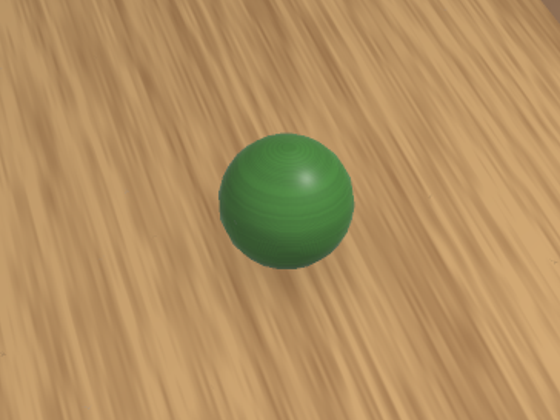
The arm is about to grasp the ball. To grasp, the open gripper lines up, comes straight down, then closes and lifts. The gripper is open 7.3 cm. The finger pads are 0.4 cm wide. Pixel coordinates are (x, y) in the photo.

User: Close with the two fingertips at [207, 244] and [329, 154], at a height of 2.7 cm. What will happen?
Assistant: It's held firmly, and lifts cleanly.
